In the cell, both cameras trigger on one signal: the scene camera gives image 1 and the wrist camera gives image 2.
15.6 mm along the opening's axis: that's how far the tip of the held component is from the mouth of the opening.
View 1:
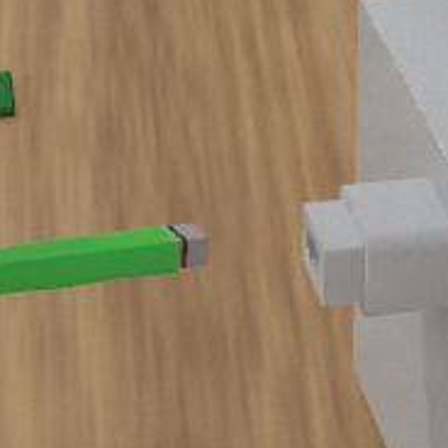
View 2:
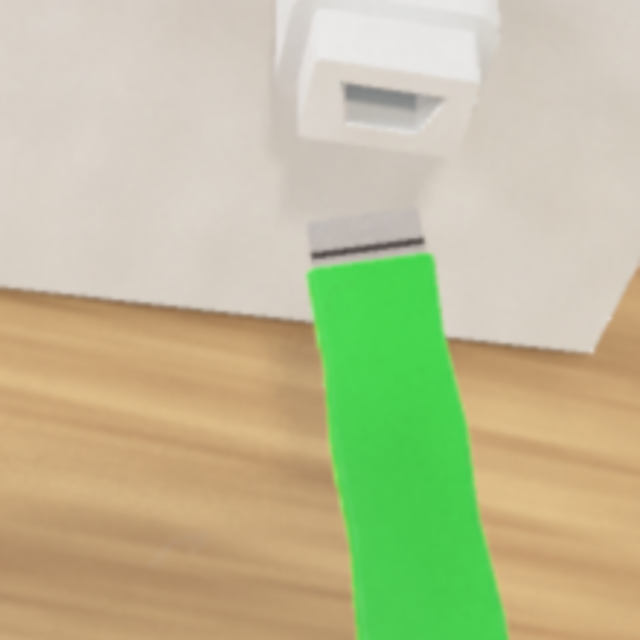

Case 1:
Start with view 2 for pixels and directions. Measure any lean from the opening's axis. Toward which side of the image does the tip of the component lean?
Left

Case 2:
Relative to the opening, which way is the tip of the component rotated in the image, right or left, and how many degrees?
Left, 6 degrees

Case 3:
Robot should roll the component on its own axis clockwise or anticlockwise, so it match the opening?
clockwise

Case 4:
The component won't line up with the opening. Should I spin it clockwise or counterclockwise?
Spin it 16° clockwise.

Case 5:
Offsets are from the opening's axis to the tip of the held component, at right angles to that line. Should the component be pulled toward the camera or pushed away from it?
pushed

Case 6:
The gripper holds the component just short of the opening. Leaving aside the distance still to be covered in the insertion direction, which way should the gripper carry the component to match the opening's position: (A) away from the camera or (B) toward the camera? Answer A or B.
A

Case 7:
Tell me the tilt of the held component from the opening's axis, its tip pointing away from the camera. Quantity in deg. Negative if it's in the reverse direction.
1
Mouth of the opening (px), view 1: (312, 255)
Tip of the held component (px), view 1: (201, 244)
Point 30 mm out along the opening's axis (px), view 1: (104, 277)
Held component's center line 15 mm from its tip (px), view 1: (99, 258)
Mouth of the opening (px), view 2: (388, 109)
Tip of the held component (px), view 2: (363, 231)
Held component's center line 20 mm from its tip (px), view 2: (399, 440)
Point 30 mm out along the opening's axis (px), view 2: (397, 399)
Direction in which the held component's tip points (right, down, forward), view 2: [-0.17, -0.80, 0.57]
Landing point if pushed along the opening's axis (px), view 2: (361, 88)
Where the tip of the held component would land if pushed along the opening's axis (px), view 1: (308, 233)
